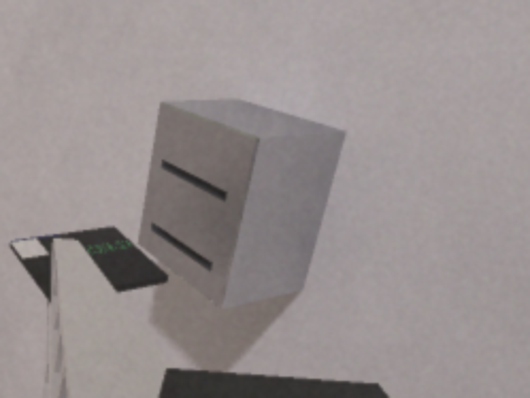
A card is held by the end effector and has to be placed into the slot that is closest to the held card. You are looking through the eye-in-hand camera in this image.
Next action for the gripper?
Roll the card 4° counterclockwise, as seen from its rear end. Then slide it straight in.
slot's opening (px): (179, 245)
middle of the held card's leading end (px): (139, 252)
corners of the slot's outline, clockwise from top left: (151, 221), (212, 263), (210, 272), (150, 229)
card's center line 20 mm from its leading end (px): (72, 263)
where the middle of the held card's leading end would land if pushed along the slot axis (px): (179, 245)
